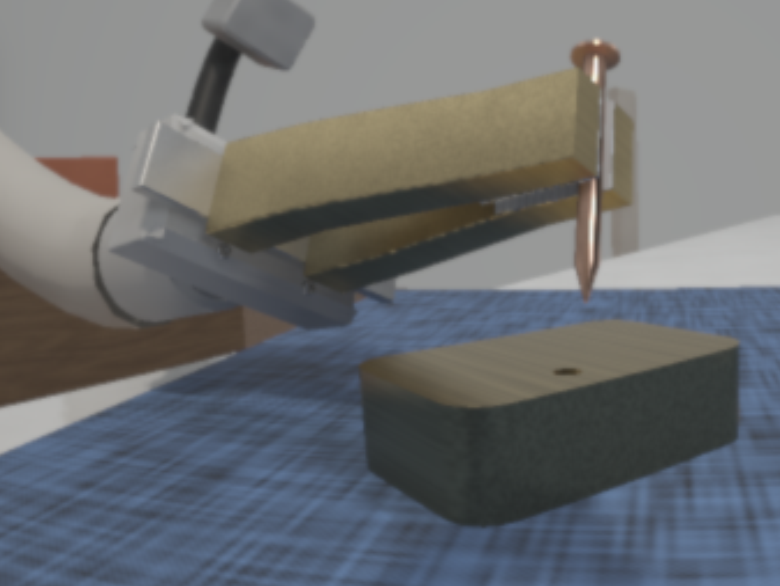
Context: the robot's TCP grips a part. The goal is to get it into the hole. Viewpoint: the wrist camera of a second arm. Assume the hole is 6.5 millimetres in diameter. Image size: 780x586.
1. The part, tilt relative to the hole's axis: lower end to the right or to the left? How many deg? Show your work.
Lower end at (585, 302)
50 mm back along its center line: (593, 97)
If it were straight, that would be at (579, 60)
The difference has a component of 15.1 px to the right
At about 4.54 px/mm, that's 15.1 / 4.54 = 3.3 mm
Its tail end leans asin(3.3 / 50) = 4° that way, so its lower end points to the left
So: 4° left
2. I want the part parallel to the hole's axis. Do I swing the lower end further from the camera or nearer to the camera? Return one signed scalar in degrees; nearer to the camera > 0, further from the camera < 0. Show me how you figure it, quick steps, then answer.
If it were straight, the part would be seen about 81° from end-on
It's seen about 108° from end-on
Its tail end leans 108 - 81 = 27° further from the camera, so its lower end points nearer to the camera
So: -27
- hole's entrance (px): (567, 372)
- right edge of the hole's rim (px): (582, 371)
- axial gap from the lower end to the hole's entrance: 15.5 mm
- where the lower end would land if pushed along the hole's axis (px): (587, 374)
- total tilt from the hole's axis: 27°
